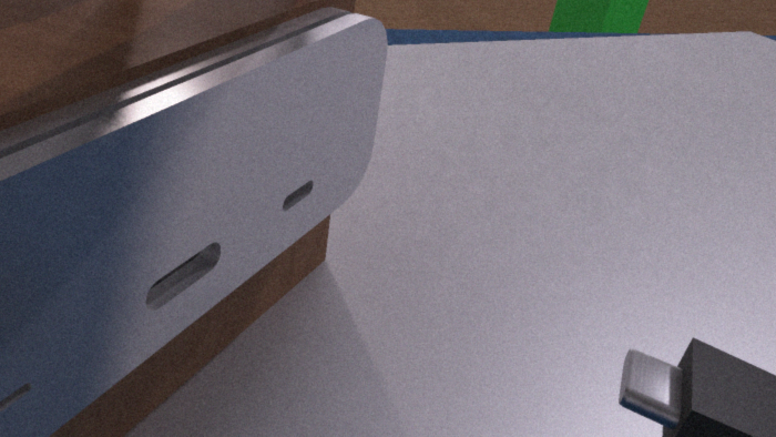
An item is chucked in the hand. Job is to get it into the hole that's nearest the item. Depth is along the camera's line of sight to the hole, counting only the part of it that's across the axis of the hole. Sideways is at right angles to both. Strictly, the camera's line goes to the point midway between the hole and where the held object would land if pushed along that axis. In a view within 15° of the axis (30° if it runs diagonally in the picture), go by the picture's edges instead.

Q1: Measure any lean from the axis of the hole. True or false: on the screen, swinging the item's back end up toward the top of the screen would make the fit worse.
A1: True
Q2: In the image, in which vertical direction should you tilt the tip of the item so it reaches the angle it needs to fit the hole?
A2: Up
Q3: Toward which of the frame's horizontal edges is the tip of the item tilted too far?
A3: Toward the bottom edge
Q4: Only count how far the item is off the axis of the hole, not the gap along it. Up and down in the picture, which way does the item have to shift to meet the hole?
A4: Up
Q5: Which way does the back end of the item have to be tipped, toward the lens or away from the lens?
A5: Toward the lens
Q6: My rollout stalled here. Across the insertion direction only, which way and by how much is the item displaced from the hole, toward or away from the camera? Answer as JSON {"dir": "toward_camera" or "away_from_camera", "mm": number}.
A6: {"dir": "toward_camera", "mm": 1.6}
